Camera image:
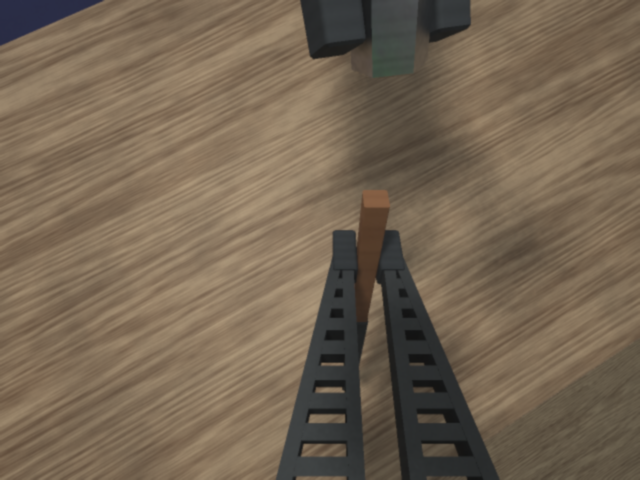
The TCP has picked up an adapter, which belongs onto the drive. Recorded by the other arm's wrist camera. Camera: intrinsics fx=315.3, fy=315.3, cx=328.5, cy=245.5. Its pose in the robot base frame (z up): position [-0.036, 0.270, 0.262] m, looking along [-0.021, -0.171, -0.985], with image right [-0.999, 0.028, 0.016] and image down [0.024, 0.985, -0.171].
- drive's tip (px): x=376, y=198
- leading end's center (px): x=388, y=66
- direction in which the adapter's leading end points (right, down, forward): [0.11, 0.70, 0.70]
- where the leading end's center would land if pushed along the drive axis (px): x=373, y=180

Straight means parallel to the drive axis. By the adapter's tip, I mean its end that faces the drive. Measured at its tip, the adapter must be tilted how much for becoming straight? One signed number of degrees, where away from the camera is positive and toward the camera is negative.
+3.8°

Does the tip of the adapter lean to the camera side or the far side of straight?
It leans to the camera side, by 3.8°.

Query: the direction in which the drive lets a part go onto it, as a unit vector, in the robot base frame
[0.00, 0.50, -0.86]

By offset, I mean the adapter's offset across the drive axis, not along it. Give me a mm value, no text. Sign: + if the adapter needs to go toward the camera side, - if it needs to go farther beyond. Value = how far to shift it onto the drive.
7.1

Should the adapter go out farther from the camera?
No

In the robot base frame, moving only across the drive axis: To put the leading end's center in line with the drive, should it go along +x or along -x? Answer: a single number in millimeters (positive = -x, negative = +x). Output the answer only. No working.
-0.3

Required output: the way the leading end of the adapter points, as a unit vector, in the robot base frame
[-0.11, 0.58, -0.81]

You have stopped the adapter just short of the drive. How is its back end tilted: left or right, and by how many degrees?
Left, 7.4°

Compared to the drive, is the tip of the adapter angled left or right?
Right.
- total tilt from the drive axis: 8.3°
